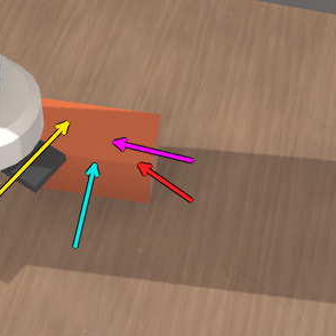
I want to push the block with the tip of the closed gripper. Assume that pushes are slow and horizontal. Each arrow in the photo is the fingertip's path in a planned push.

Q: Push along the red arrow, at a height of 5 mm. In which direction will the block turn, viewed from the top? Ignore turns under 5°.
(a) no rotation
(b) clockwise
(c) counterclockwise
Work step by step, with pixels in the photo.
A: The push goes from [191, 200] to [140, 164].
In the photo, it goes mostly left.
The center of mass is at [95, 150]. Projected to the push's height, it's at [96, 165].
The push's line passes above the center of mass.
Pushing left, above the center of mass, turns it counterclockwise.
Answer: c
